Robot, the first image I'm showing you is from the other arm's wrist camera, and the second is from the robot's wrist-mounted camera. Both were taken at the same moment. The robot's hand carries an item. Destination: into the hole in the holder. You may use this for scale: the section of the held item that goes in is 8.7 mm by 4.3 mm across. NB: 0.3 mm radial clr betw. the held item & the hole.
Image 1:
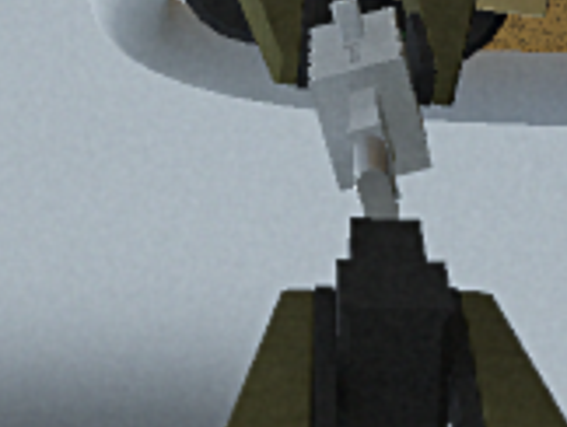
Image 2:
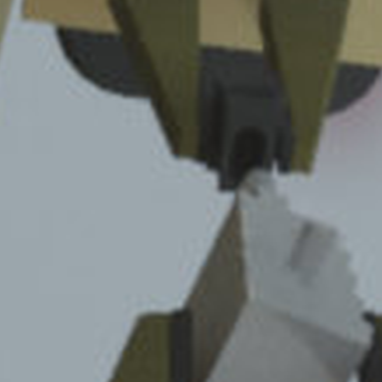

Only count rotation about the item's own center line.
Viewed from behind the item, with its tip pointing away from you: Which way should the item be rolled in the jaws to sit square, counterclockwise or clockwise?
Counterclockwise
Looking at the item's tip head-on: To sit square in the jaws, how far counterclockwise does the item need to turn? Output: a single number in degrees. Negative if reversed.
-23.5
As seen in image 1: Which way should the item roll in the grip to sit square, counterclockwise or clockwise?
Clockwise
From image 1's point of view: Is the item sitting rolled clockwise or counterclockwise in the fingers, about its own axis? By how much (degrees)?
Counterclockwise, 23.5°
